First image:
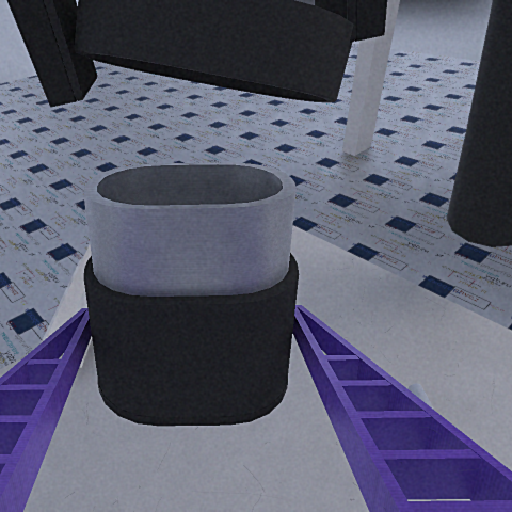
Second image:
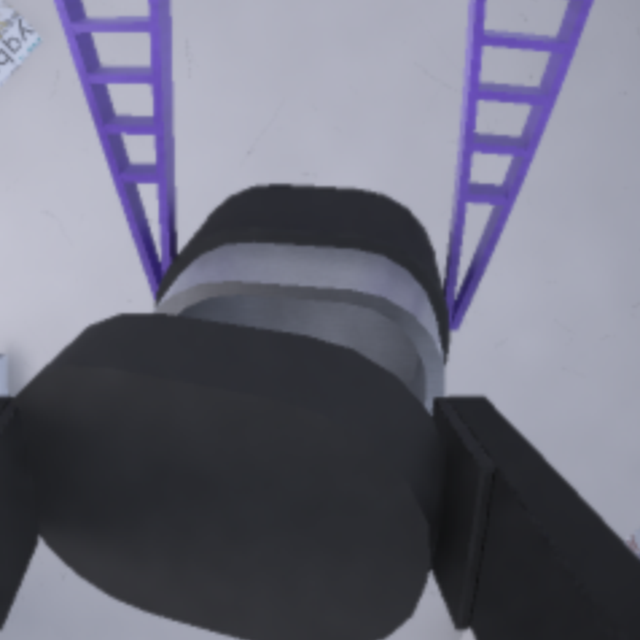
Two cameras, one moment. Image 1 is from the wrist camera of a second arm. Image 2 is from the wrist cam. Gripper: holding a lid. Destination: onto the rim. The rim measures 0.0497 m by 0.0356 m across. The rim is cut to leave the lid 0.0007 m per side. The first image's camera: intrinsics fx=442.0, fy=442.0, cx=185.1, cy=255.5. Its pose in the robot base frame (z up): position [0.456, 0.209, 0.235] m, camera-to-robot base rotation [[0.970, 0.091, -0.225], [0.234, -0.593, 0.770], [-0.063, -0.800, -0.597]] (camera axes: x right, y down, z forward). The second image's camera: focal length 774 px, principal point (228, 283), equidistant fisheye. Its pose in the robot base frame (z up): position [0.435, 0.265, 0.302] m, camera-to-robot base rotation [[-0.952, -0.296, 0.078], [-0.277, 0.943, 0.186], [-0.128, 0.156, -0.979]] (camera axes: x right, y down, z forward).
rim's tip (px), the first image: (189, 182)
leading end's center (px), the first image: (205, 79)
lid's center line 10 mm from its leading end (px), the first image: (214, 28)
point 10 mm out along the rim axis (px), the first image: (188, 140)
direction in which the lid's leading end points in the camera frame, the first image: [-0.17, 0.93, 0.32]
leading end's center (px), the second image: (238, 458)
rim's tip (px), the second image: (286, 392)
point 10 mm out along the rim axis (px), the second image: (278, 423)
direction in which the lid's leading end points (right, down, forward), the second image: [0.36, -0.42, 0.83]
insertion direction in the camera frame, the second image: [0.18, -0.32, 0.93]
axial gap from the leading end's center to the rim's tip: 23 mm
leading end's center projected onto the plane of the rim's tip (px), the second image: (262, 381)
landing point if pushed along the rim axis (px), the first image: (205, 184)
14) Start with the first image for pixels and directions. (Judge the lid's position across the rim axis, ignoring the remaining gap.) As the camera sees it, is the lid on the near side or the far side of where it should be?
the near side
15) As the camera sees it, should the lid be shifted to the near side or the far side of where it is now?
the far side
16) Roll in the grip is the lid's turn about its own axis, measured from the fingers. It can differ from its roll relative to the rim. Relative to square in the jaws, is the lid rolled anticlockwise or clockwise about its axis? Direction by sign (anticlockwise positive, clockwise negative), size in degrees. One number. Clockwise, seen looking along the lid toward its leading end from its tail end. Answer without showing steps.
3
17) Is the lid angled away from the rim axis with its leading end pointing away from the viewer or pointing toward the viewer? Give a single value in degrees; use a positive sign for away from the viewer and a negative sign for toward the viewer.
-8
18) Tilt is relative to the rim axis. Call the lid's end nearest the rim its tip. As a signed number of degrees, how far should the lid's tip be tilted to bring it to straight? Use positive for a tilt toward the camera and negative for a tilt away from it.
-8°
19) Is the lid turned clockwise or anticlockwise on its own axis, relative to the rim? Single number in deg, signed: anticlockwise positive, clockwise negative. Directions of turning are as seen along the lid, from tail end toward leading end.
1
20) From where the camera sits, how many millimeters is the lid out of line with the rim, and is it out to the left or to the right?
4 mm, to the right
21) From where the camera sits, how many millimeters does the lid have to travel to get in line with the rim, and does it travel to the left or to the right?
4 mm, to the left
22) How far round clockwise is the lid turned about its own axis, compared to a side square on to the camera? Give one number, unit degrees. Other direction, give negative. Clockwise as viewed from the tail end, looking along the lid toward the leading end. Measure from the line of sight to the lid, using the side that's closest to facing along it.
-4
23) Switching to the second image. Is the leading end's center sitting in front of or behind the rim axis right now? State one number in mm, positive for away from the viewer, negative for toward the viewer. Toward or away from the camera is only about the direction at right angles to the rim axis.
-1
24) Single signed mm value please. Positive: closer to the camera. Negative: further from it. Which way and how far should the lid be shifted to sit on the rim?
-1
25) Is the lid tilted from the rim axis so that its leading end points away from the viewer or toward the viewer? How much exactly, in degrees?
toward, 10°
